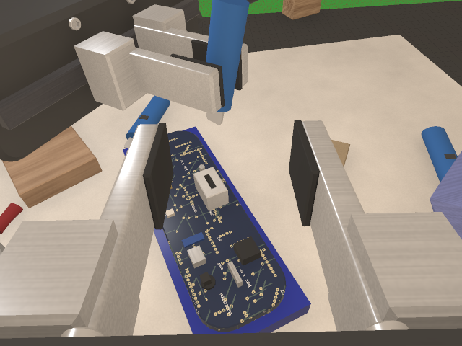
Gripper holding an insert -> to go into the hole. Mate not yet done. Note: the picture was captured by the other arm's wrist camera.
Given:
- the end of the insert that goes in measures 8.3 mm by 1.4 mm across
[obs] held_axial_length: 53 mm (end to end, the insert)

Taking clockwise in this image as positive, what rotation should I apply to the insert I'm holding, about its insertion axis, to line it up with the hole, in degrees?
+30°
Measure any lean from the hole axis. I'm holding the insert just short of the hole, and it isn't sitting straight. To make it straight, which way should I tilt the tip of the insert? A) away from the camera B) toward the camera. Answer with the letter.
A
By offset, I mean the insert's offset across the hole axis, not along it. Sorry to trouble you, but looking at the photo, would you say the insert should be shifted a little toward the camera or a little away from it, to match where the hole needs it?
toward
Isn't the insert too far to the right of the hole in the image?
Yes
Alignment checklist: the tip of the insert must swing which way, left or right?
right
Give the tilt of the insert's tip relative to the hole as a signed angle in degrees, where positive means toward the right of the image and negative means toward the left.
-11°
